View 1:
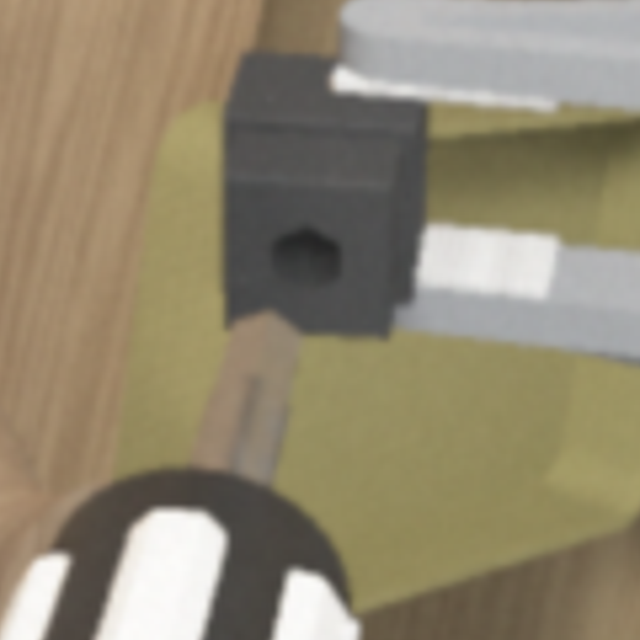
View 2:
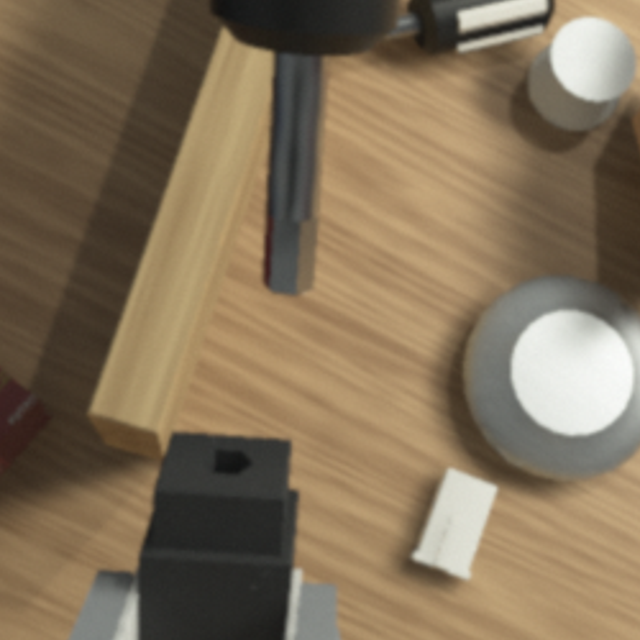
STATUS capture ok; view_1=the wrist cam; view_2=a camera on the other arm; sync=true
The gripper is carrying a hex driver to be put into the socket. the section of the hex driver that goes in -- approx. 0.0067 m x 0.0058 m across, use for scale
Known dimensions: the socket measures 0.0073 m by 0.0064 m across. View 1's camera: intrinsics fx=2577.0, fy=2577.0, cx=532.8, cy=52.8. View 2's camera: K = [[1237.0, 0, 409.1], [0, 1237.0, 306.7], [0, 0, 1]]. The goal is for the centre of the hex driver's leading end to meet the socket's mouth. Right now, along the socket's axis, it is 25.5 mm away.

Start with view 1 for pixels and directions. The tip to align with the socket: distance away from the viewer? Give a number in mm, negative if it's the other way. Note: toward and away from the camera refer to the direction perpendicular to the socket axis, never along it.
+6.5

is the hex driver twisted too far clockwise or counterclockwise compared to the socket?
clockwise

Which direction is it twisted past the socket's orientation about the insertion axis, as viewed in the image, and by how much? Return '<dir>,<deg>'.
clockwise,8

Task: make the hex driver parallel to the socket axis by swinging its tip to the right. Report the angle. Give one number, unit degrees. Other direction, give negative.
0

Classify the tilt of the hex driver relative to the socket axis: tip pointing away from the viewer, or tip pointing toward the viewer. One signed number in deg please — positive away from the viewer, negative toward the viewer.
0

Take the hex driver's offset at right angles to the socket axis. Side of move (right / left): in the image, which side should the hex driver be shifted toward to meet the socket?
Right

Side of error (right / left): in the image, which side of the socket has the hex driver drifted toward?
Left
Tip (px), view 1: x=266, y=342
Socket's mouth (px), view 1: x=306, y=260
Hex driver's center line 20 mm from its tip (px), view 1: x=228, y=482
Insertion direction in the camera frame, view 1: [0.04, -0.42, 0.90]
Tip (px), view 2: x=287, y=288
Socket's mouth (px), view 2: x=226, y=461
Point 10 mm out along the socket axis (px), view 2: x=229, y=395
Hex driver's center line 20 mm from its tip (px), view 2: x=296, y=133
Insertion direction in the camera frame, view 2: [-0.10, 0.92, 0.38]
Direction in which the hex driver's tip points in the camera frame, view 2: [-0.09, 0.92, 0.38]
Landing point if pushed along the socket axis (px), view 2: x=276, y=464
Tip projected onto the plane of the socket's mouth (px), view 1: x=304, y=196
